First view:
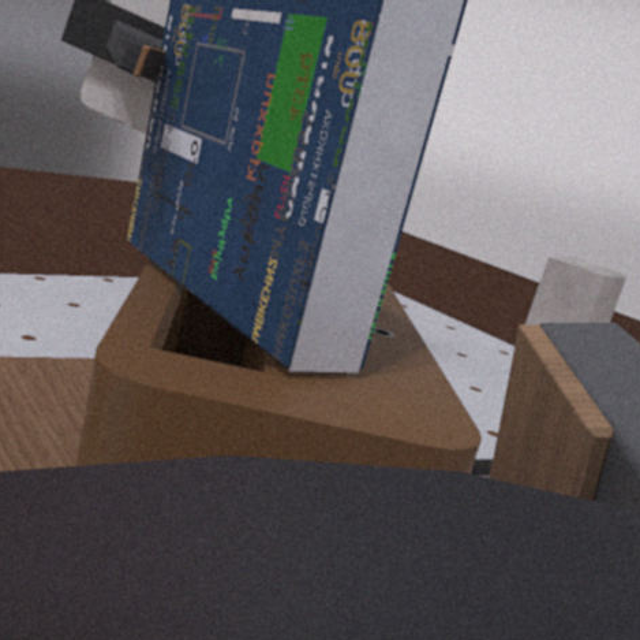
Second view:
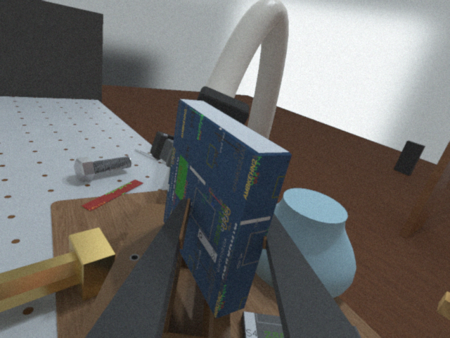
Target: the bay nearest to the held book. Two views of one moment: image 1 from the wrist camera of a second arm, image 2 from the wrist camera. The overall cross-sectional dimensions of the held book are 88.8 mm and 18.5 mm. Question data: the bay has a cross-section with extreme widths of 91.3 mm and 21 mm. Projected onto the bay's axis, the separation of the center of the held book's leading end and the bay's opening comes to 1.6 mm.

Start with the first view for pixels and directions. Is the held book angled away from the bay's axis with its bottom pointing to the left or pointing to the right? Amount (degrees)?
0.0°
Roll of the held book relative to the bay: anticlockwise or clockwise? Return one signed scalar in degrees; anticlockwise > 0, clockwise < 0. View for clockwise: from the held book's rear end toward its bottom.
29.1
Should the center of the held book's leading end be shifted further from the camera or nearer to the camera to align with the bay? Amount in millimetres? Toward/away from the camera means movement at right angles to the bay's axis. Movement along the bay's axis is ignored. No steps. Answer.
Further, 5 mm
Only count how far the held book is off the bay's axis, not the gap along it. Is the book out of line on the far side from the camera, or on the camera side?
On the camera side, 5 mm.
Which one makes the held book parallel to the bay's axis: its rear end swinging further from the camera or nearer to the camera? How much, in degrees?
0.0°
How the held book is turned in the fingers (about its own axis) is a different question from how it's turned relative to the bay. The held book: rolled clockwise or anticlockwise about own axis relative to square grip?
Anticlockwise
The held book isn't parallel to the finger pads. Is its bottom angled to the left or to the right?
Right
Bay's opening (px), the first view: [223, 297]
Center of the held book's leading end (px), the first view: [225, 297]
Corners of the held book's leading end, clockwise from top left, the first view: [130, 243], [183, 249], [357, 371], [288, 369]
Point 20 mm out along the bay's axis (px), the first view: [241, 218]
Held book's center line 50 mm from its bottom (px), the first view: [272, 83]
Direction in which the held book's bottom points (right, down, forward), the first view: [-0.21, 0.93, 0.31]
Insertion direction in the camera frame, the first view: [-0.21, 0.93, 0.31]
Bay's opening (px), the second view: [196, 266]
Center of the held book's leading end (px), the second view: [197, 258]
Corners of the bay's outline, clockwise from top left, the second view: [188, 223], [214, 227], [209, 335], [167, 329]
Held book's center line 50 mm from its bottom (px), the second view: [209, 194]
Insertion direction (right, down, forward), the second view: [-0.19, 0.90, 0.39]
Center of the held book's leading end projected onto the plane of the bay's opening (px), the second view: [196, 260]
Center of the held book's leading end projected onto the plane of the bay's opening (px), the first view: [223, 303]
